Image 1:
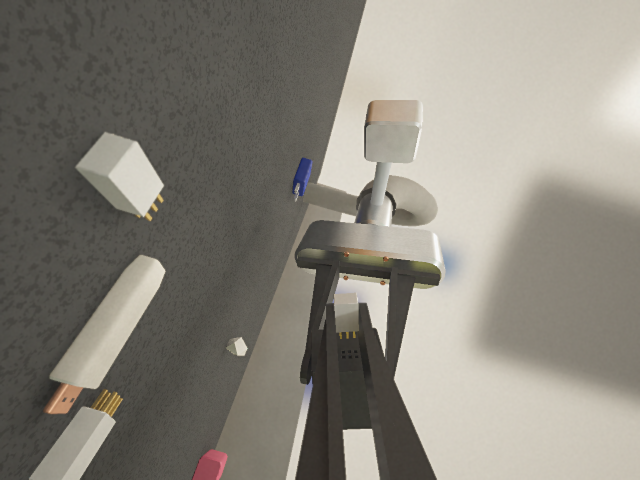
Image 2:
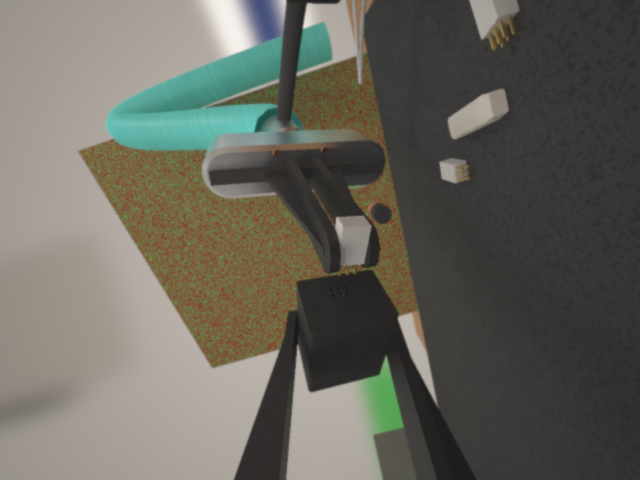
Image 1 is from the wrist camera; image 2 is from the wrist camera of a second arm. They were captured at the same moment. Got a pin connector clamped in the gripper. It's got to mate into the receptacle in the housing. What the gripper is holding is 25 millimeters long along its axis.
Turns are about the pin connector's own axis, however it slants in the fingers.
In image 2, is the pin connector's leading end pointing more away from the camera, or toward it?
away
